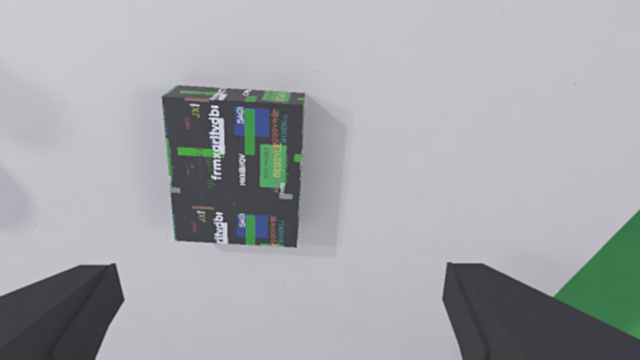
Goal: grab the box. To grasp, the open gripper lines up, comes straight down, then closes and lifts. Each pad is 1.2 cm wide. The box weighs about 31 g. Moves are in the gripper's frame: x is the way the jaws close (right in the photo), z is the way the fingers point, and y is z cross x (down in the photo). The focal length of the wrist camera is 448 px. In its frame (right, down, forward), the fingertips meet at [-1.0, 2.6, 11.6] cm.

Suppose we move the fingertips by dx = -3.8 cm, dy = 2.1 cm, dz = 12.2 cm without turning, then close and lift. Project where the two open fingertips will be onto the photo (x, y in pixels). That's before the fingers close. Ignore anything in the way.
[151, 168] and [310, 168]

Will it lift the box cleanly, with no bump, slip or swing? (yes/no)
yes

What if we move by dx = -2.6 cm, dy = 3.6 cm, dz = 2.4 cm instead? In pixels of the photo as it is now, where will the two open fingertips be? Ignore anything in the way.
[95, 321] and [340, 321]

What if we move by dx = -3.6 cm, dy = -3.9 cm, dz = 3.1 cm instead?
[14, 103] and [306, 101]

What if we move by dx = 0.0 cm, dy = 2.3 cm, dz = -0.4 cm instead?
[131, 357] and [438, 357]

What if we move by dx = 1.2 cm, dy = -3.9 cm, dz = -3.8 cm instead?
[44, 231] and [618, 228]

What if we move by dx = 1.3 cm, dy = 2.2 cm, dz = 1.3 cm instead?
[195, 313] and [469, 312]

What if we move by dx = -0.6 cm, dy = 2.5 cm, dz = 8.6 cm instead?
[197, 208] and [379, 207]

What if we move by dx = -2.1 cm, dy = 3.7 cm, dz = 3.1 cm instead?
[117, 311] and [351, 311]
